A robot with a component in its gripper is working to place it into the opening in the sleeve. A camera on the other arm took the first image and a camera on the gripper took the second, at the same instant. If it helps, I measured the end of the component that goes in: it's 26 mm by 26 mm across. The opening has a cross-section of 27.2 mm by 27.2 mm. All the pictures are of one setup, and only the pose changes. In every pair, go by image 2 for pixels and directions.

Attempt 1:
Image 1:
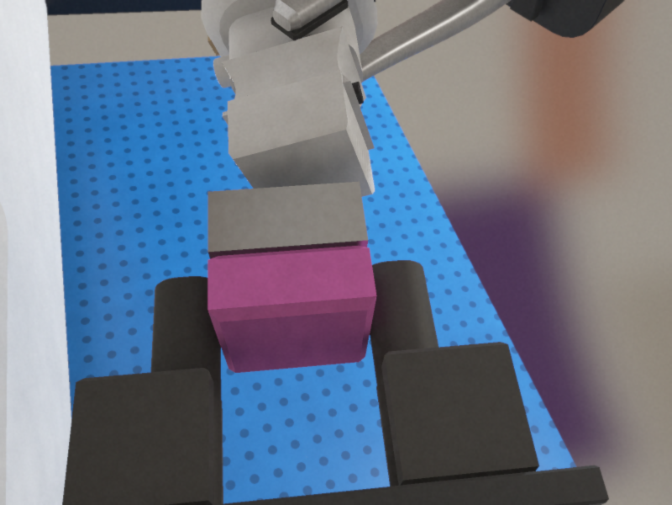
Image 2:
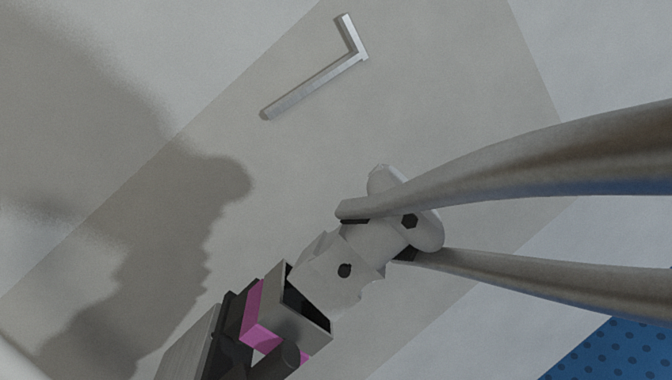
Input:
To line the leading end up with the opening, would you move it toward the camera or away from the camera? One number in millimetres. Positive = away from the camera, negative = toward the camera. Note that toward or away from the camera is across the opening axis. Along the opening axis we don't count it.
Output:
7
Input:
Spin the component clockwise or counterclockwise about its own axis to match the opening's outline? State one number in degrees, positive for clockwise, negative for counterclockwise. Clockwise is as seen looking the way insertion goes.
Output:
-17.0
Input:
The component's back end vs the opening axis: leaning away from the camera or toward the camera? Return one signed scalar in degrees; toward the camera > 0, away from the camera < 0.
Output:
0.4
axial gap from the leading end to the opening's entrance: 10 mm

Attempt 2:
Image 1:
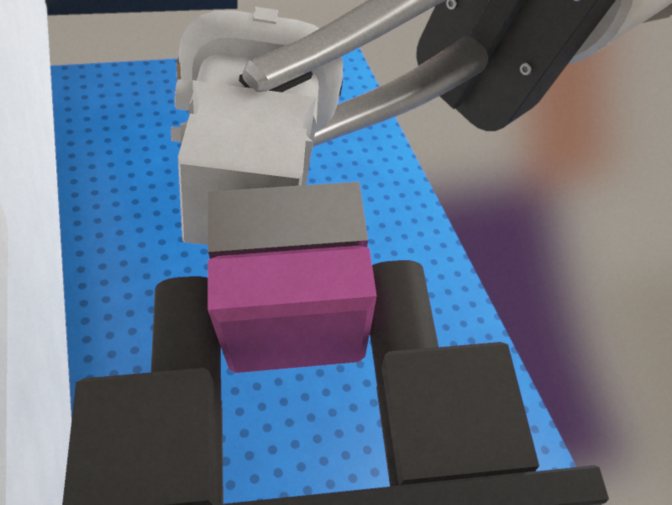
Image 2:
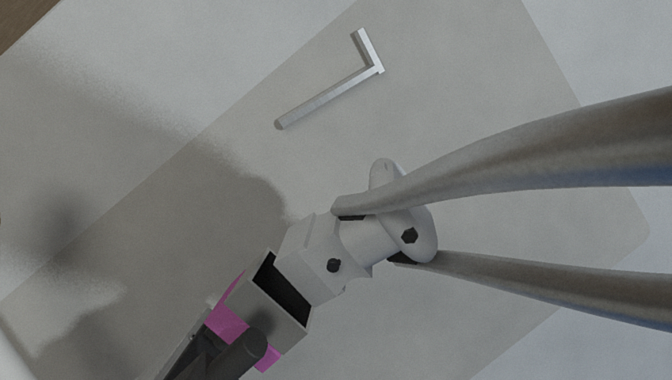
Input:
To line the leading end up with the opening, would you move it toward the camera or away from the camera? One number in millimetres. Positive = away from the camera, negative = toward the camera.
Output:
-10
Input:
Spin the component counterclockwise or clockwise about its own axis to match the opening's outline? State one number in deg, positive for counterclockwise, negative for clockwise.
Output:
-7.5
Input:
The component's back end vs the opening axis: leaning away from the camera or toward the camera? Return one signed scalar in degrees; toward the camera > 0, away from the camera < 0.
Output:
4.9
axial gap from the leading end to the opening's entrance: 5 mm

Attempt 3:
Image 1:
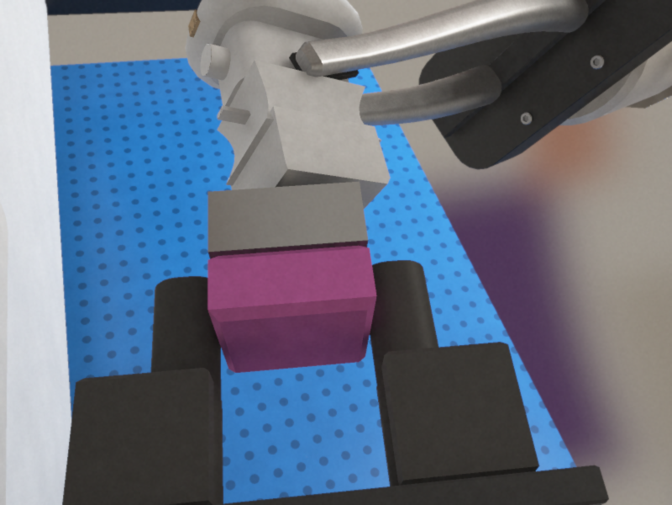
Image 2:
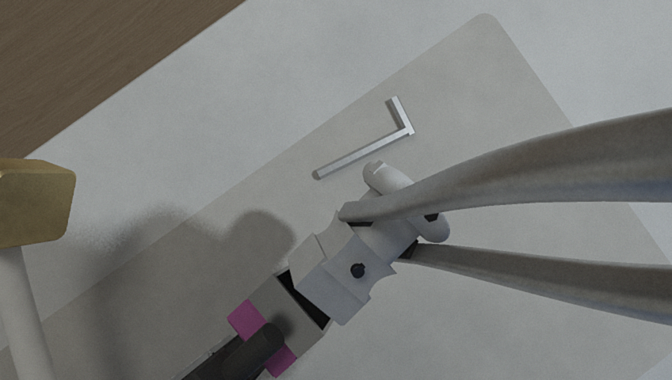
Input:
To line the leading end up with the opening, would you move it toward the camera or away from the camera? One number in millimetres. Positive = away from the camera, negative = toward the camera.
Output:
6
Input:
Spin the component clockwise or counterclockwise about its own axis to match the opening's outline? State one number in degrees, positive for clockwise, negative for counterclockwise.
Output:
27.3
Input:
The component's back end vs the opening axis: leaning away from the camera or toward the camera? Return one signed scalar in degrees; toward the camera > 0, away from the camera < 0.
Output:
-6.3
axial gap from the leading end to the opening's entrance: 5 mm

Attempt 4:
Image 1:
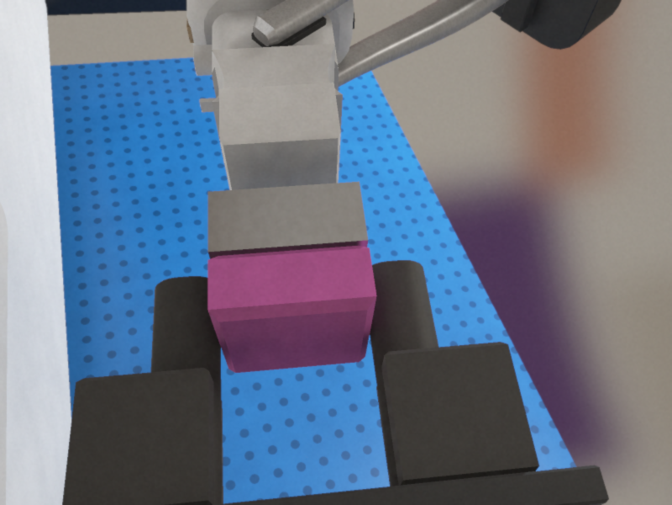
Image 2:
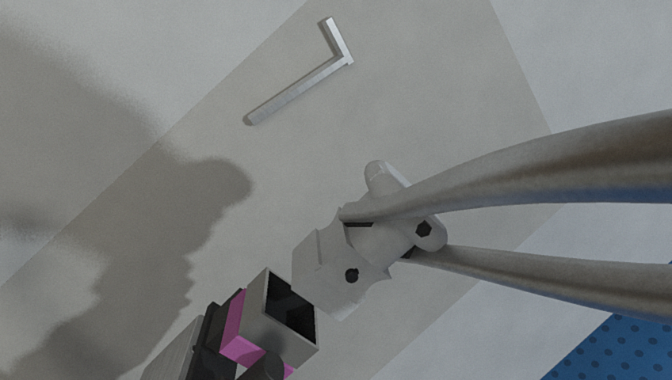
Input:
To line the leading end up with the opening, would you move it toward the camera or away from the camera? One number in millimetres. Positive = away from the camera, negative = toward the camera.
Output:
0
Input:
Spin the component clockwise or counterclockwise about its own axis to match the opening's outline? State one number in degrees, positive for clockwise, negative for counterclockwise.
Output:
0.0
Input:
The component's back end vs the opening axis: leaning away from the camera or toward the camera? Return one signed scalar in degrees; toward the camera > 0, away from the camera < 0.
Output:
0.0
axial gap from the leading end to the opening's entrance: 14 mm

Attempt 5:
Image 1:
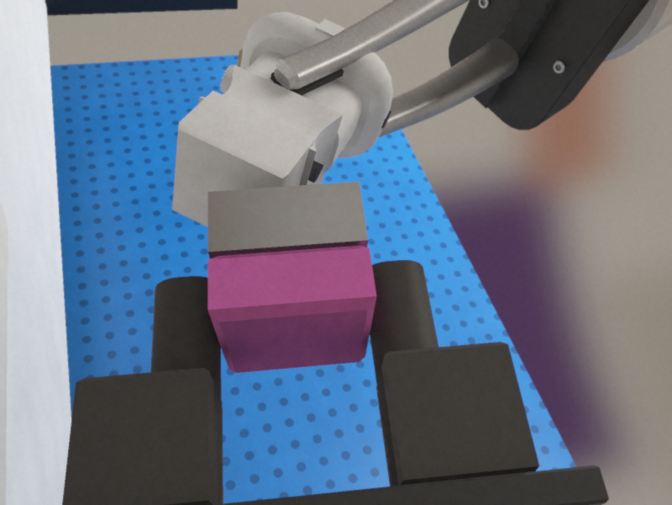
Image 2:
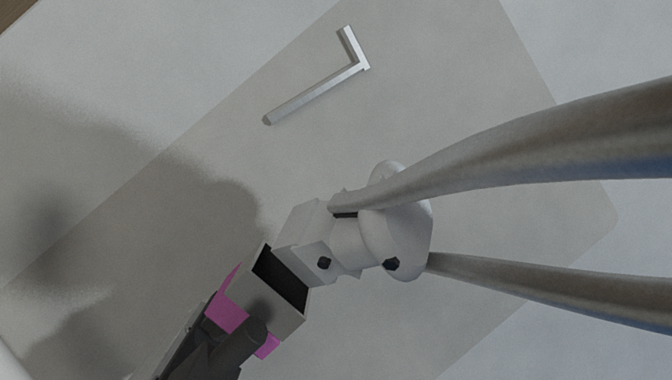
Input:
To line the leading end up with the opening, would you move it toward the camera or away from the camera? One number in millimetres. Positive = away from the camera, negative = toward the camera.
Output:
-13
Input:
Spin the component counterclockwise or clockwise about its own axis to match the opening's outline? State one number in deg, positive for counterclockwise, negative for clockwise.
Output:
-11.3
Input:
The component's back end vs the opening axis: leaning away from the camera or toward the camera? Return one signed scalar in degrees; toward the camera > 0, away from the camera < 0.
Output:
24.9
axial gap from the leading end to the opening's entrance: 9 mm
